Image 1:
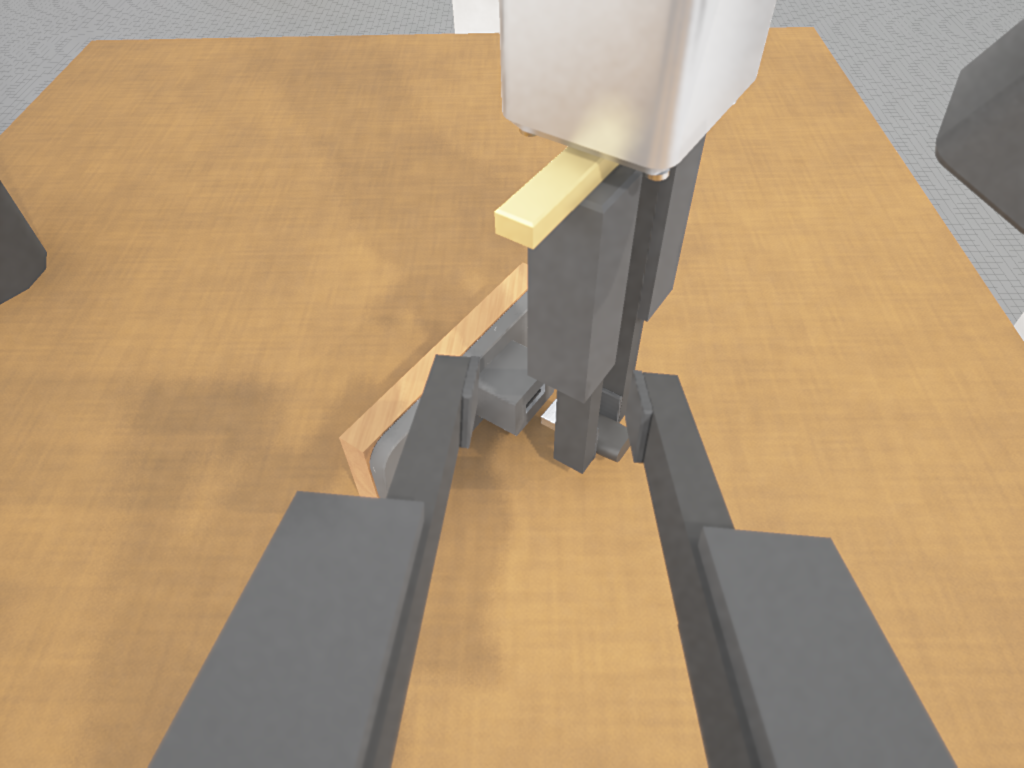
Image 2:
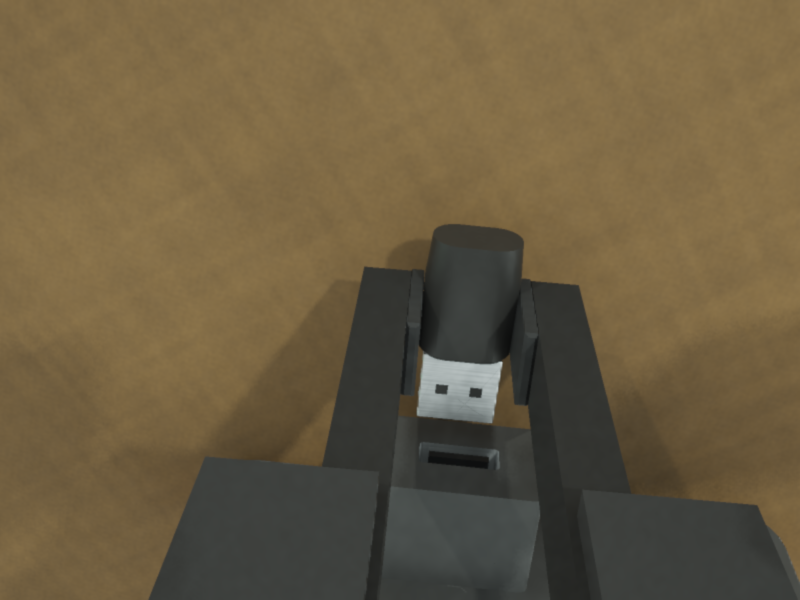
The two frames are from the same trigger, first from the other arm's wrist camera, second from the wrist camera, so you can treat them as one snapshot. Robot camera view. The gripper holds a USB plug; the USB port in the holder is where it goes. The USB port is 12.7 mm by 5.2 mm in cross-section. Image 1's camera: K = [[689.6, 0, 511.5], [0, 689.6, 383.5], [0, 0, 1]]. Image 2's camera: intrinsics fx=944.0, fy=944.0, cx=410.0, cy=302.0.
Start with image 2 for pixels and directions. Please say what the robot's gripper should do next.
Shift the USB plug 2 mm right and 4 mm closer to the camera. Then slide it straight in.

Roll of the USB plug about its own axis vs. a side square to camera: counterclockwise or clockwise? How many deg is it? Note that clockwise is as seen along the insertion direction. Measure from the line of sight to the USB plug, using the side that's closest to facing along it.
Counterclockwise, 4°
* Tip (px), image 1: x=550, y=409
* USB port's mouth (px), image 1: x=535, y=398
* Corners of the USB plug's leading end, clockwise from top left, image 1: x=559, y=394, x=559, y=402, x=541, y=424, x=540, y=416
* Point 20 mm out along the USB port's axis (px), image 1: x=583, y=422
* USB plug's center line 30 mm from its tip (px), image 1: x=623, y=445
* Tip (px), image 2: x=454, y=412
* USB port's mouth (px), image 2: x=459, y=455
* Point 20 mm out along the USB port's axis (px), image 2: x=473, y=347
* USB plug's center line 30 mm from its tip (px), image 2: x=477, y=243
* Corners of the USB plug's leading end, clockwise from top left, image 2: x=417, y=400, x=491, y=407, x=492, y=424, x=416, y=416
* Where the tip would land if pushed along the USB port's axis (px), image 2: x=451, y=440
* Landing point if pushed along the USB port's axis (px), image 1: x=537, y=402
